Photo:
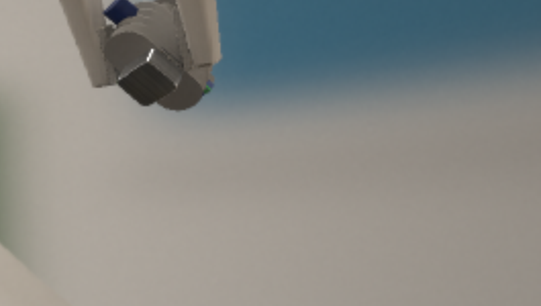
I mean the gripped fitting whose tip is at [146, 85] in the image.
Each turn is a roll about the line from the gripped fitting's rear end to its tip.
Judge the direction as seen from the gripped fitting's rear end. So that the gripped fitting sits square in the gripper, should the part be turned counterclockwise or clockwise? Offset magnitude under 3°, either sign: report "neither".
Counterclockwise

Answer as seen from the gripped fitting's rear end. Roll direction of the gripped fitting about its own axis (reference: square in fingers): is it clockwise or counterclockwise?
Clockwise

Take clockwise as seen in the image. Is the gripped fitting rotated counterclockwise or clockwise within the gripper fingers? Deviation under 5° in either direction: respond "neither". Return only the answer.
Counterclockwise
